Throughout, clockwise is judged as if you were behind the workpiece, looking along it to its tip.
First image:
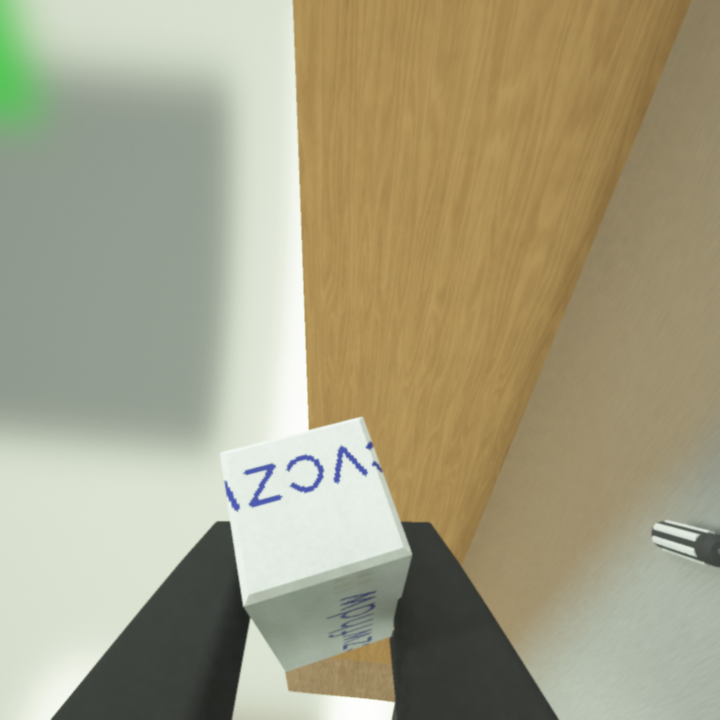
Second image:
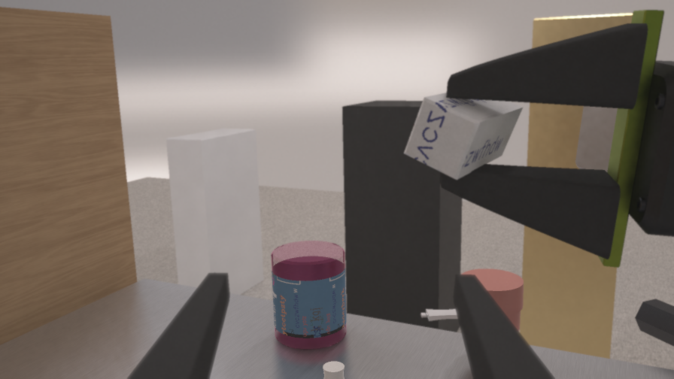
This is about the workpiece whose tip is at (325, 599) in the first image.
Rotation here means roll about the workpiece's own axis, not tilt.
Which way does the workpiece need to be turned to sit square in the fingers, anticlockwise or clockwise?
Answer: clockwise
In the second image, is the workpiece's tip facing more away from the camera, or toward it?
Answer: toward
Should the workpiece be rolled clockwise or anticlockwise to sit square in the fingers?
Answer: clockwise
